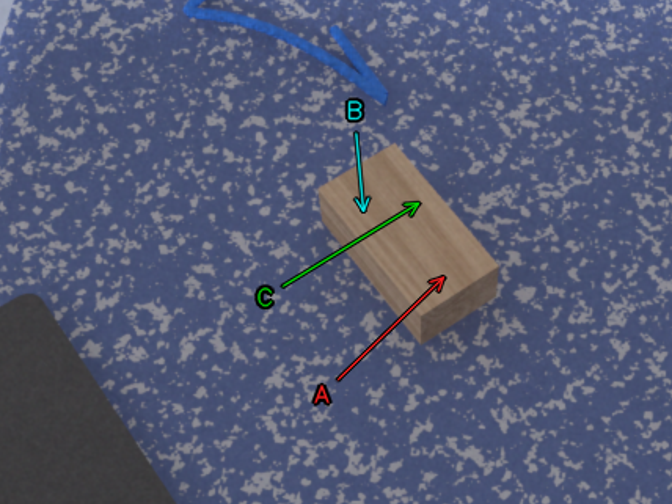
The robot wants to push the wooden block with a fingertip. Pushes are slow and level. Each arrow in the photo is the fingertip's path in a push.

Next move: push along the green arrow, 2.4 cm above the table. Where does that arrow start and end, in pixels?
From (282, 286) to (418, 203)

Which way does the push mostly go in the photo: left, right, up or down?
right

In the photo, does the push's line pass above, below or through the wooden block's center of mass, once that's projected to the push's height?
Above it

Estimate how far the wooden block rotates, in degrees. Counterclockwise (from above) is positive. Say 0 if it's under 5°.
-48
